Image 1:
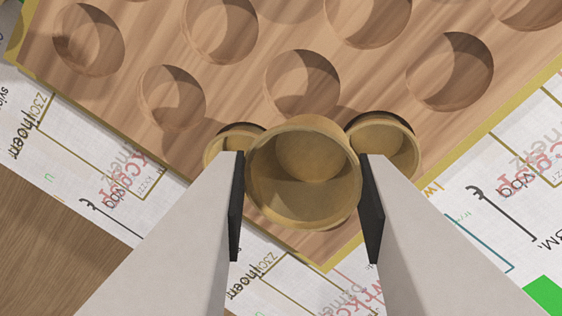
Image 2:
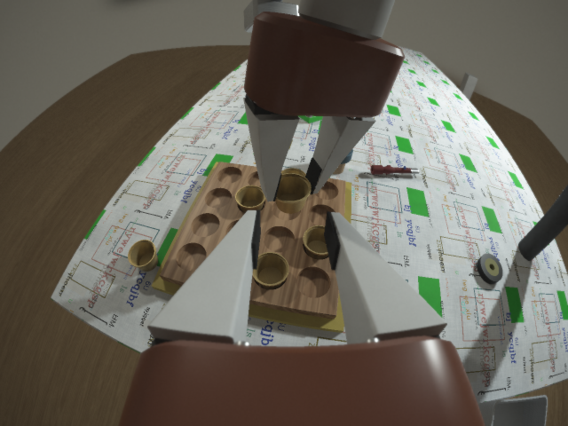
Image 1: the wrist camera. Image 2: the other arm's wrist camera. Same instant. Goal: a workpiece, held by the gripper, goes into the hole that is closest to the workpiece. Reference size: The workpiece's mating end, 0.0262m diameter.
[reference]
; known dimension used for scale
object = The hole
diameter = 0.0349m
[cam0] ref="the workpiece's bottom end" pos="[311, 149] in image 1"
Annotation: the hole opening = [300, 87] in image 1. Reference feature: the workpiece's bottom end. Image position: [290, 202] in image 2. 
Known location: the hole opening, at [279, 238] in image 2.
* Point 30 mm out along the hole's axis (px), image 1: [291, 115]
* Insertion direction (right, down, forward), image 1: [0.15, -0.48, 0.86]
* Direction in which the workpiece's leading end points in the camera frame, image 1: [0.20, -0.45, 0.87]
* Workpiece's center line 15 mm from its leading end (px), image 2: [290, 191]
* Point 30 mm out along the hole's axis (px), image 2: [279, 222]
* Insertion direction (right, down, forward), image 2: [-0.03, 0.64, 0.77]
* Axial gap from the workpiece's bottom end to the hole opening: 55.2 mm
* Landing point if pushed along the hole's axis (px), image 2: [287, 236]
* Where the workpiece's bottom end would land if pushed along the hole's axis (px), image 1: [323, 91]
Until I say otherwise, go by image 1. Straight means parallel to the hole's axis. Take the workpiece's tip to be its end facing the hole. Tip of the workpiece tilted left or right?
Right
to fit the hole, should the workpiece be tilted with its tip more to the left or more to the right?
left
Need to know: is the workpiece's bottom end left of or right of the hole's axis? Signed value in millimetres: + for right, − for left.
+10.1
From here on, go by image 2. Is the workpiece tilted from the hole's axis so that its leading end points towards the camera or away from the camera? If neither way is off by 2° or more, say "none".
none
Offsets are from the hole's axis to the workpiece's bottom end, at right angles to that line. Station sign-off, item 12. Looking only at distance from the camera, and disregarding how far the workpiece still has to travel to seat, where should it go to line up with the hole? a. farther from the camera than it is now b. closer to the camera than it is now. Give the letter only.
b
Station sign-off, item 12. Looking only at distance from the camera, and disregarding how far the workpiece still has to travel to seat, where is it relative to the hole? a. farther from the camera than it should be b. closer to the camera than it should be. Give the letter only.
a
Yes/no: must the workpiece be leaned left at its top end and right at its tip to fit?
no
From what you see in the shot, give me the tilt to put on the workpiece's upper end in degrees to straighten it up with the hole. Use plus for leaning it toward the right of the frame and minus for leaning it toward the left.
3.1°
